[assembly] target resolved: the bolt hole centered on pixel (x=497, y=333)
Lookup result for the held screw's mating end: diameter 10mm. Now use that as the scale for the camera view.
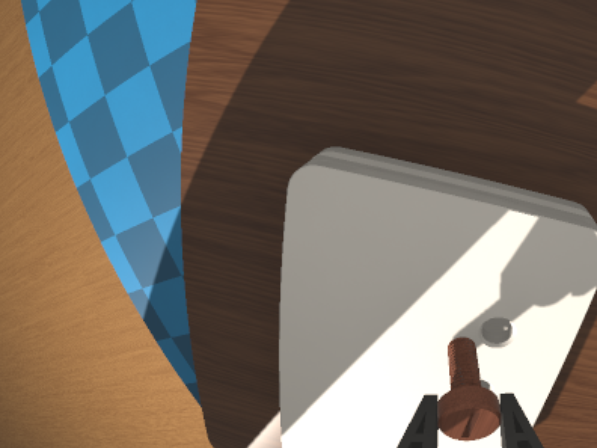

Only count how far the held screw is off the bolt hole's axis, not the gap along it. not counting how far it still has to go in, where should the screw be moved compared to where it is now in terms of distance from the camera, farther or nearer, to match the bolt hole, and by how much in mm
nearer, 4 mm
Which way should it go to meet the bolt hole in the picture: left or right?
Right
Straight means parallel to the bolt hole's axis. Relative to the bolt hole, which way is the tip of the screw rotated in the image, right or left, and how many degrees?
Left, 4 degrees
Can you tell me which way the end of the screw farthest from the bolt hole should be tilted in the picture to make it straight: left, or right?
Left
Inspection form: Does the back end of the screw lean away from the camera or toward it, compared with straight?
The back end leans 7° away from the camera.
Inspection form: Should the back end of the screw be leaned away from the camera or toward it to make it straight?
The back end should be leaned 7° toward the camera.
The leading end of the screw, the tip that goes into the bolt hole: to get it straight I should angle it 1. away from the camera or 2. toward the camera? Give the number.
1
